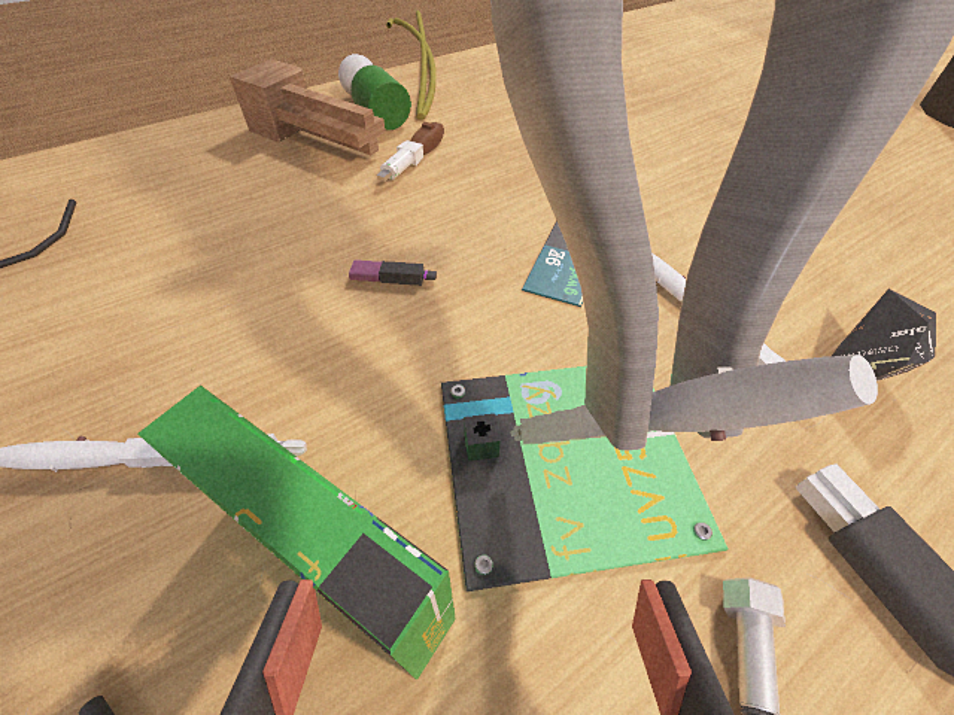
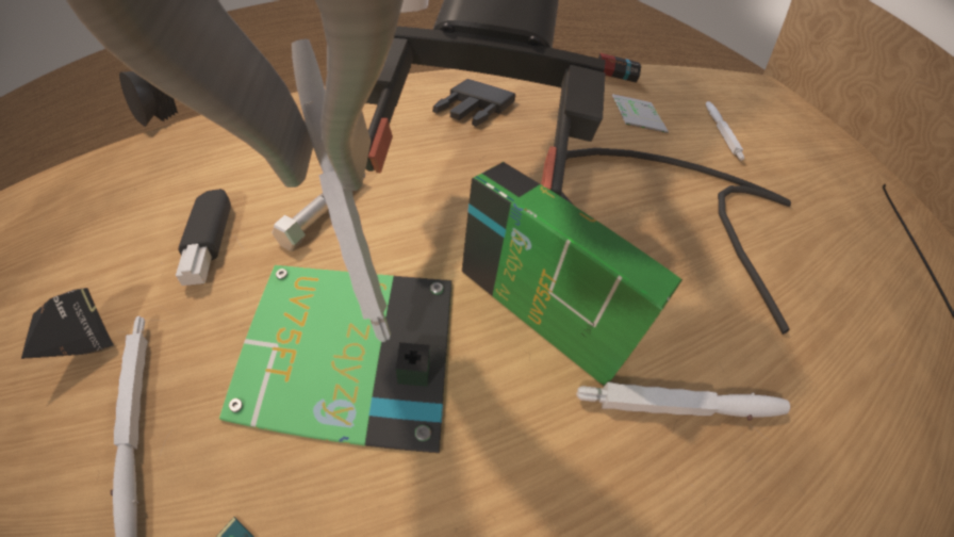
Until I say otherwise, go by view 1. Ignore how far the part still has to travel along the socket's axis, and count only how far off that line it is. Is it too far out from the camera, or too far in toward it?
Too far in toward the camera, 2 mm.
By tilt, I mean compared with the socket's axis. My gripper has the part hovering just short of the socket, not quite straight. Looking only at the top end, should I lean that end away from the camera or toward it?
Away from the camera.
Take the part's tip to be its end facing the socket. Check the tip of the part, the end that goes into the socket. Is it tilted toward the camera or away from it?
Away from it
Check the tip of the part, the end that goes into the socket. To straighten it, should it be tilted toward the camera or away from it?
Toward the camera
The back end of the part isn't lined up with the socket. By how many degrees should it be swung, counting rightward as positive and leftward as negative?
-24°
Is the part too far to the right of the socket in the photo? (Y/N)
Y
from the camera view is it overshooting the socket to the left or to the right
to the right
